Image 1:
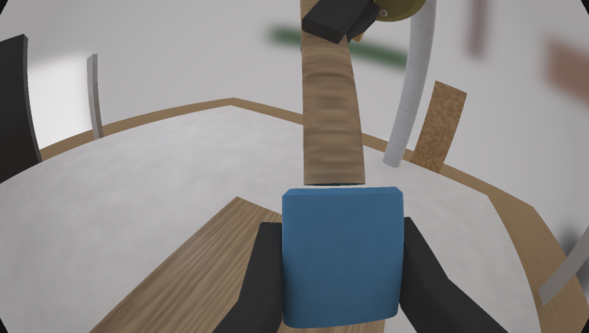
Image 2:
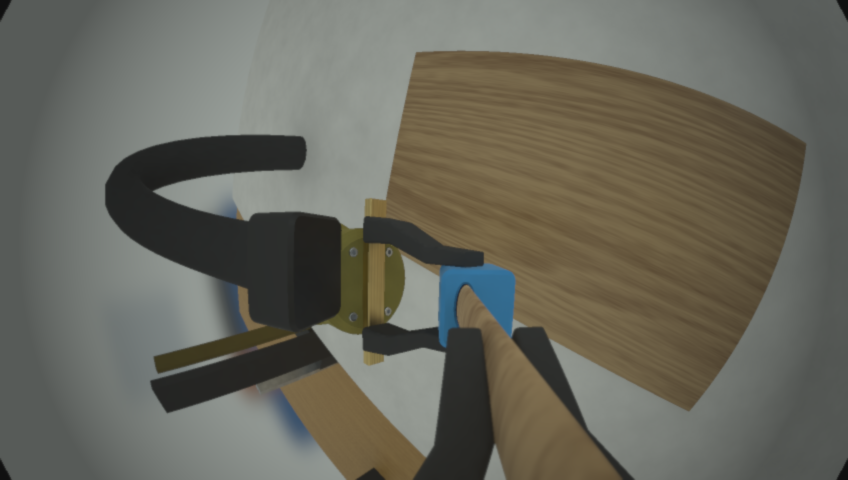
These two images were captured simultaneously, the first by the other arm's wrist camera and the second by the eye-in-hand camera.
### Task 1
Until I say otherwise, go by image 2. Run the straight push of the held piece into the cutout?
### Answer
Yes. It's lined up and straight, so slide it straight in.

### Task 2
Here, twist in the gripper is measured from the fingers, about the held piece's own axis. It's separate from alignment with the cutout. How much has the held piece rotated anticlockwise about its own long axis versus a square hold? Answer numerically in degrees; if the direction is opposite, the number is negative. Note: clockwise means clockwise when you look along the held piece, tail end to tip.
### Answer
0

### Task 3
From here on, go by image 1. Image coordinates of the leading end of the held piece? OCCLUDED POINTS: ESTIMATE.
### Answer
(335, 184)

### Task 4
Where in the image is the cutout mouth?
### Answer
(335, 190)

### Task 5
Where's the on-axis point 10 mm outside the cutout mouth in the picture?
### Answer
(334, 151)

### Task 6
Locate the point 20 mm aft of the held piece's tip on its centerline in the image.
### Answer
(331, 111)

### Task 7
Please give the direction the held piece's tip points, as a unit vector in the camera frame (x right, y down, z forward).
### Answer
[0.00, 0.98, -0.20]

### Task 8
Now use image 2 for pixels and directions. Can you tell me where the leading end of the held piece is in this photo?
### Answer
(465, 308)

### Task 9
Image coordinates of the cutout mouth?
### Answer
(464, 307)

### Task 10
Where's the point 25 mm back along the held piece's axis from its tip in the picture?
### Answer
(475, 329)

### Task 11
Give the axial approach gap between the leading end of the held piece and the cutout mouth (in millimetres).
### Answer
1.5 mm

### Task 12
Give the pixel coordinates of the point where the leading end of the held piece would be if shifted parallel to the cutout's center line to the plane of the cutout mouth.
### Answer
(464, 307)

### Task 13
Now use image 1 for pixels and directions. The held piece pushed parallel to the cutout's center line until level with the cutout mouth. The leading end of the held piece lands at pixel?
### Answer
(335, 190)
